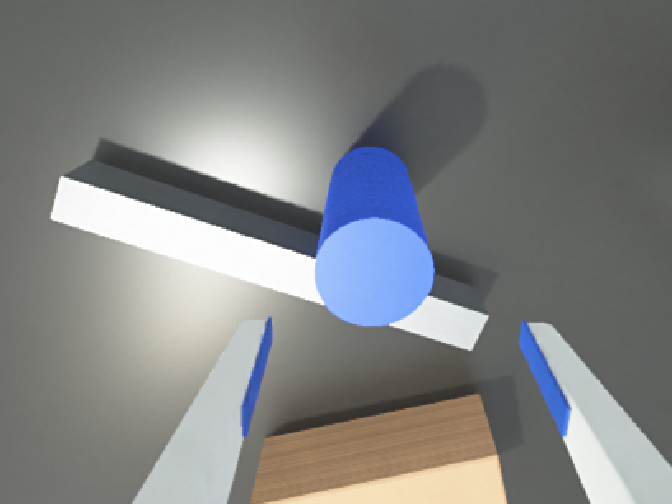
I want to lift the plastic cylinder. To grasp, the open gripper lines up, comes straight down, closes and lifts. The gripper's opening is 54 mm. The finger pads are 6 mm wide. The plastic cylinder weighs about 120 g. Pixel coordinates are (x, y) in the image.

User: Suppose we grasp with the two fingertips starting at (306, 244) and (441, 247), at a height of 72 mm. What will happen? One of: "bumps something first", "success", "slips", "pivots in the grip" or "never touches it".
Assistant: success
